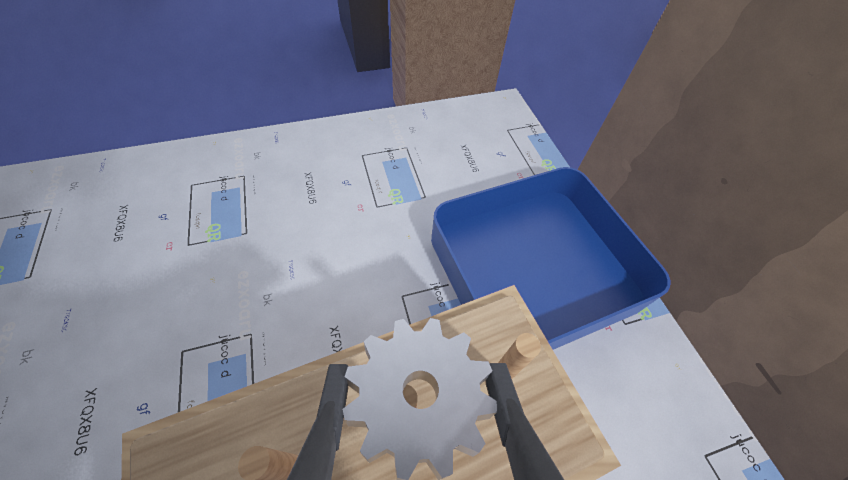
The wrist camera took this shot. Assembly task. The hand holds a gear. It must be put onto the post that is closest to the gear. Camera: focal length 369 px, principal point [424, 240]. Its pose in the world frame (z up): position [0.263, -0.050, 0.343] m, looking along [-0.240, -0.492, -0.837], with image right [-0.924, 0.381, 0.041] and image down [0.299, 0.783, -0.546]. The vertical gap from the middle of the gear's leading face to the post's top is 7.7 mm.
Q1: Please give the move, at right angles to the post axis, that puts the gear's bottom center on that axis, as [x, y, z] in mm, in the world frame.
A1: [4.4, -2.8, 0.0]
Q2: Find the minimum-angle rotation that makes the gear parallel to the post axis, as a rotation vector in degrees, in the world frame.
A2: [-2, 3, 0]
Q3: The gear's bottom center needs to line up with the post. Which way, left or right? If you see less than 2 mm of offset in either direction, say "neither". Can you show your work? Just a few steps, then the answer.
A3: Bottom at [418, 397], post at [404, 398]
Gap along the axis ≈ 7.7 mm
Pushed straight on, it lands at [418, 401]
Its miss has a component of 14.0 px right
Scale that way ≈ 2.73 px/mm
Offset = 14.0 / 2.73 = 5.1 mm
Final answer: left
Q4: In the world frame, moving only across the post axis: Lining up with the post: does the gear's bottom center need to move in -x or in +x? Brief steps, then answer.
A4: Move right ≈ -5.1 mm, along [-0.92, 0.38, 0.00]
Move down in the image ≈ -0.9 mm, along [0.38, 0.92, 0.00]
x: -5.1 × -0.92 + -0.9 × 0.38 = 4.4 mm
Final answer: +x
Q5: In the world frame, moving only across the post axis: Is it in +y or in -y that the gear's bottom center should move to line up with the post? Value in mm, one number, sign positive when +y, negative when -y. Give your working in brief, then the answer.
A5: Move right ≈ -5.1 mm, along [-0.92, 0.38, 0.00]
Move down in the image ≈ -0.9 mm, along [0.38, 0.92, 0.00]
y: -5.1 × 0.38 + -0.9 × 0.92 = -2.8 mm
Final answer: -2.8
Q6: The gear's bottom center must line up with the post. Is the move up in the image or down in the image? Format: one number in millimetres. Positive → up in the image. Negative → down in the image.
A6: 0.9
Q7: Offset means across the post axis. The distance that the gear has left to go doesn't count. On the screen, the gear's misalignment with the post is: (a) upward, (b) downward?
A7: (b) downward
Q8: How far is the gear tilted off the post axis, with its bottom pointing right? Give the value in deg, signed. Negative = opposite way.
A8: -2
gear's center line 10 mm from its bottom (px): [420, 389]
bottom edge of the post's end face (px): [403, 413]
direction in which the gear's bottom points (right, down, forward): [-0.07, 0.59, 0.81]
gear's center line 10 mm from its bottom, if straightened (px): [419, 391]
